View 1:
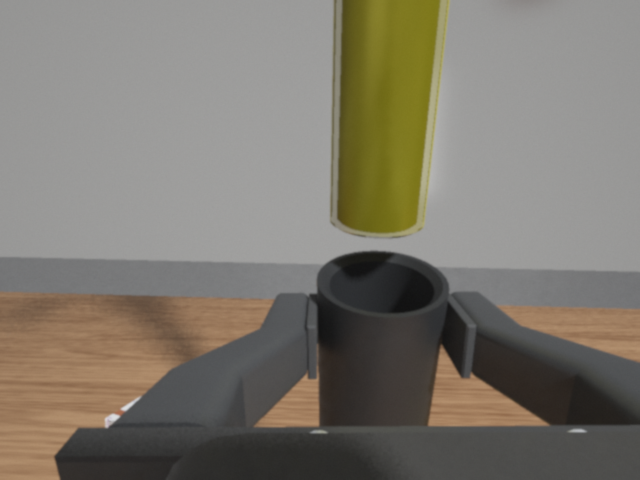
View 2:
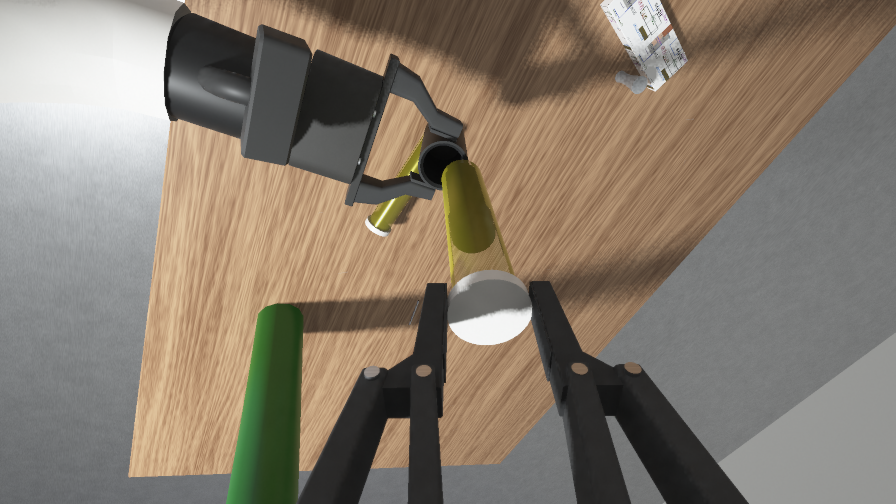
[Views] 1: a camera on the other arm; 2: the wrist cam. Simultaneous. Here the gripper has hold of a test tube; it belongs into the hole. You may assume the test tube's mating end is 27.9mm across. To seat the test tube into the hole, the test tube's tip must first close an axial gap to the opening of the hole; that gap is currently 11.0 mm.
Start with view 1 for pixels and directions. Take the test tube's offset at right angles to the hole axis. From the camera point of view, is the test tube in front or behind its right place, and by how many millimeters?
Behind, 13.5 mm
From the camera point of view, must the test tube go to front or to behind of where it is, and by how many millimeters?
To front, 13.5 mm
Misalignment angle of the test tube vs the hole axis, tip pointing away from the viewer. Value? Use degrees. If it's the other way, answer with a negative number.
-3
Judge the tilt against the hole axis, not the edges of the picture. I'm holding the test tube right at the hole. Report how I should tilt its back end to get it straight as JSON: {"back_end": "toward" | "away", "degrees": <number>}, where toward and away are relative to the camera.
{"back_end": "toward", "degrees": 3}
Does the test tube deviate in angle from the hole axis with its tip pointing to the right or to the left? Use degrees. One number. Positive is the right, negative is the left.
0
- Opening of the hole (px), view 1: [381, 278]
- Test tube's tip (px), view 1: [376, 224]
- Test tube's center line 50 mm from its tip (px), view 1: [388, 35]
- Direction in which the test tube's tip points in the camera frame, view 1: [-0.01, 0.94, 0.35]
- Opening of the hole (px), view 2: [443, 166]
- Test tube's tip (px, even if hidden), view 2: [461, 178]
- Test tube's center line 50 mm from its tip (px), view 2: [468, 210]
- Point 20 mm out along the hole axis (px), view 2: [443, 175]
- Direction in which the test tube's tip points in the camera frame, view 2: [-0.05, -0.53, 0.85]
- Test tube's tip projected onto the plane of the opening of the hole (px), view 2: [461, 173]
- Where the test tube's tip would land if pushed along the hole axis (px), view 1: [374, 256]
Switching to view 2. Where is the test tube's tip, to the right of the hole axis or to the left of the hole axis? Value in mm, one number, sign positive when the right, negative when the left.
+12.4
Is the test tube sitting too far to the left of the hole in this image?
No
